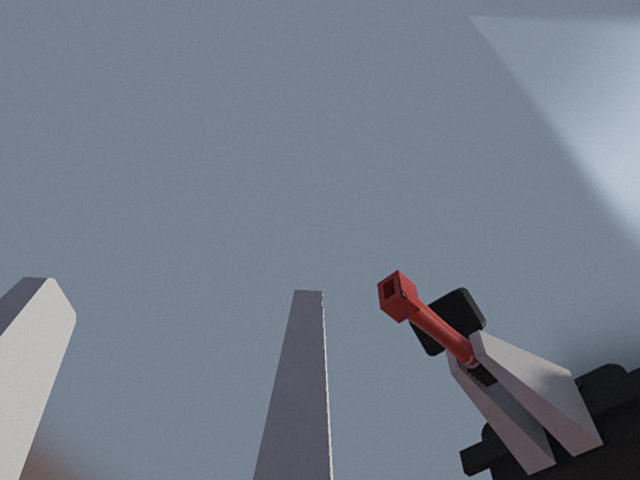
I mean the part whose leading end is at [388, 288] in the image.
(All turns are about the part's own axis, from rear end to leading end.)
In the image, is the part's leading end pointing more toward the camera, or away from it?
toward
